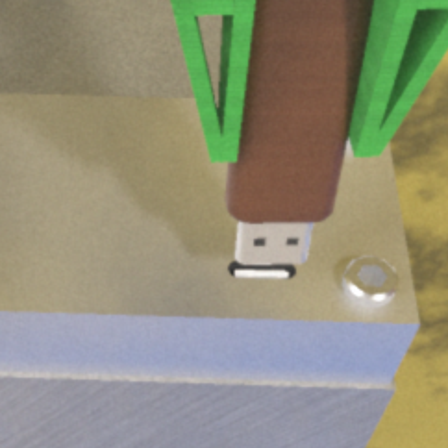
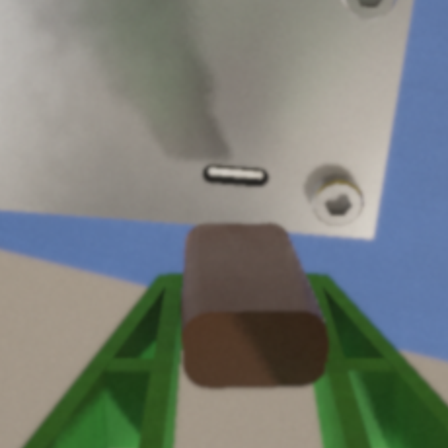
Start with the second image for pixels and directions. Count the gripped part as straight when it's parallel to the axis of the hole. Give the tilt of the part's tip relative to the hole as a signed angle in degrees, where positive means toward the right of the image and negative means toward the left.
-2°
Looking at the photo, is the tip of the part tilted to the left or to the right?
To the left.
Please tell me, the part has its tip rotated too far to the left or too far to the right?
Too far to the left.
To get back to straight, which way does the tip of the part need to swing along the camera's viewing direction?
Toward the camera
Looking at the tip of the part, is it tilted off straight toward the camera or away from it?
Away
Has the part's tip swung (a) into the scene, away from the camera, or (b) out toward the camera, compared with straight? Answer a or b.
a
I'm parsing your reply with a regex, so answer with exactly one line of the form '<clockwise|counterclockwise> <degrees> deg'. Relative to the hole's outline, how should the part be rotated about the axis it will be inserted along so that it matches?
clockwise 5 deg
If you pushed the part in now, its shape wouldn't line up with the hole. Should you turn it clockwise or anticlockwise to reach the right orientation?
Turn it clockwise.
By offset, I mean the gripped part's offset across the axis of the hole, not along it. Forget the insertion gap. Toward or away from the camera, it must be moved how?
Toward the camera
